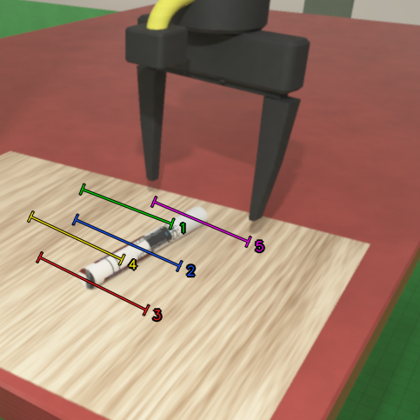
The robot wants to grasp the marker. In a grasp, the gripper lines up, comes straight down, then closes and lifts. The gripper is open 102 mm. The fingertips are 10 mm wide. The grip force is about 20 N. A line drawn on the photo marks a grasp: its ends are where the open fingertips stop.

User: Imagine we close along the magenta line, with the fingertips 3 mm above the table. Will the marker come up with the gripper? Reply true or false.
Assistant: true
